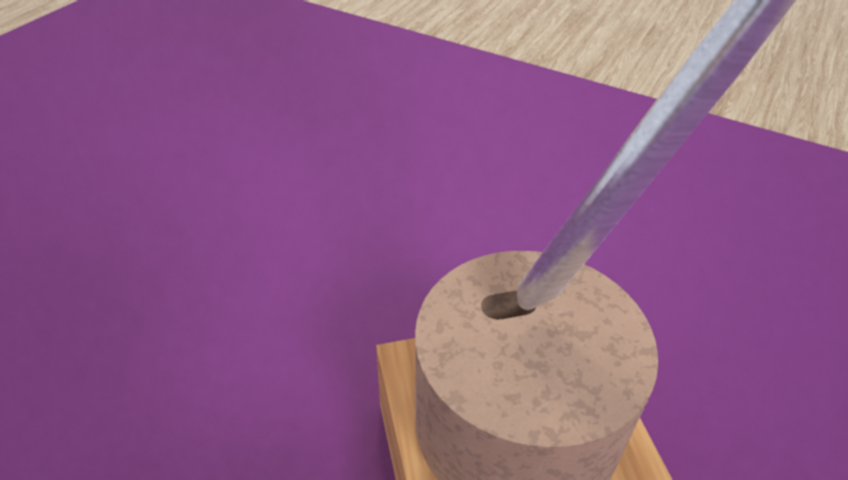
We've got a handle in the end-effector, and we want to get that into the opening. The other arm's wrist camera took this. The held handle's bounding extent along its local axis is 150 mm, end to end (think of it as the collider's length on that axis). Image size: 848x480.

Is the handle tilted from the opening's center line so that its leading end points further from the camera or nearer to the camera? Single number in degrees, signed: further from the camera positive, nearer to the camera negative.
-8
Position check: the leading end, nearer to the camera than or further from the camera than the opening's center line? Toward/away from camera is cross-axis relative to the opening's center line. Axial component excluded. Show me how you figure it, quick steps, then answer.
Leading end at (529, 301), opening at (508, 304)
Gap along the axis ≈ 7.1 mm
Pushed straight in, it lands at (525, 321)
Its miss has a component of 13.6 px nearer to the camera
Scale that way ≈ 3.31 px/mm
Offset = 13.6 / 3.31 = 4.1 mm
Final answer: nearer
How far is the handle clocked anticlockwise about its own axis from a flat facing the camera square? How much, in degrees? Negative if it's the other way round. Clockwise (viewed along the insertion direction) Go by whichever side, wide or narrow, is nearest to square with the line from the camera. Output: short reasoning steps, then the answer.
Across its leading end, its midline runs from (524, 295) to (534, 308)
Square to the camera, that would run from (522, 296) to (535, 306)
So it's rolled about 22° clockwise
Final answer: -22
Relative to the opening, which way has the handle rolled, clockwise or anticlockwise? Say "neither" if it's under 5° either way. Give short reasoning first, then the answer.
Across its leading end, its midline runs from (524, 295) to (534, 308)
Matched to the opening, that would run from (526, 295) to (531, 308)
So it's rolled about 22° anticlockwise
Final answer: anticlockwise
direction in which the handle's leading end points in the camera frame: [-0.39, 0.69, 0.61]
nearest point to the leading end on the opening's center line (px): (512, 284)
